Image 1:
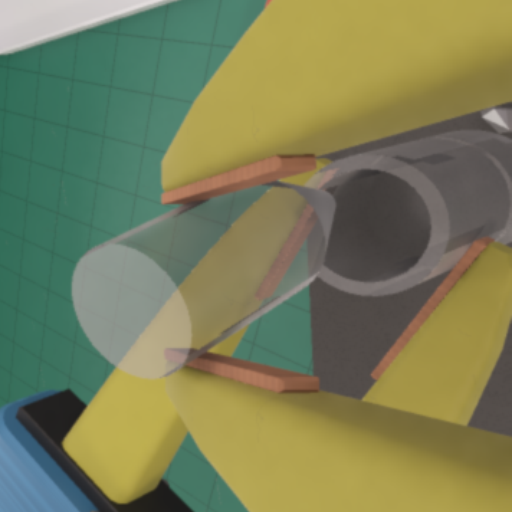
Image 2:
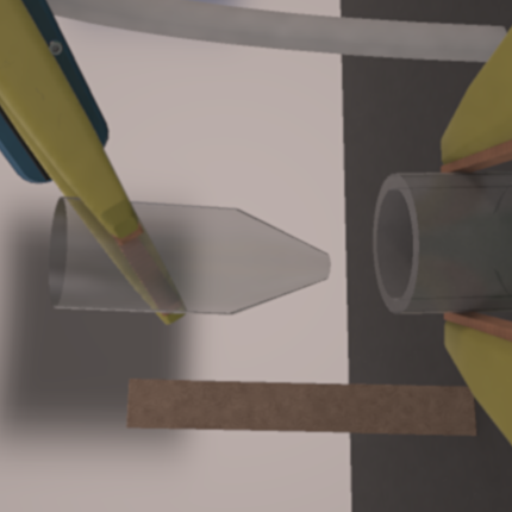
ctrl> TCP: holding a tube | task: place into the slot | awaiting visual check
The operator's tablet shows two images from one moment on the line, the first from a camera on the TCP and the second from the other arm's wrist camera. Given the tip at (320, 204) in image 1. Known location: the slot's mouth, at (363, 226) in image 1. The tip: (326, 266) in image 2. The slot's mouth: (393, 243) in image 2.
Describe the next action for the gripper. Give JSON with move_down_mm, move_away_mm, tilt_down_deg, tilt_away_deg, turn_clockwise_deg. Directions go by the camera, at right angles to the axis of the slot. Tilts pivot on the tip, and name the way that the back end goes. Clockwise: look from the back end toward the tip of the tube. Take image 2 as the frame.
{"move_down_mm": -4.1, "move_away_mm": -4.8, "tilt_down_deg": 4, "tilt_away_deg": 7, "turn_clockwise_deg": 0}
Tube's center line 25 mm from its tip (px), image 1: (236, 251)
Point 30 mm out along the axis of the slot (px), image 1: (267, 259)
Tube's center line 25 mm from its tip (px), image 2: (200, 259)
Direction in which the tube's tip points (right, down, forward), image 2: [0.99, 0.06, 0.14]
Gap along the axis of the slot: 12 mm
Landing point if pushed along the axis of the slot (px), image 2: (385, 265)
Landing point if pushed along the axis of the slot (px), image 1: (355, 193)

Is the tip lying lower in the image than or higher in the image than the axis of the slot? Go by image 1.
Higher

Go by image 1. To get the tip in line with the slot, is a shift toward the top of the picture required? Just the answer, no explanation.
No
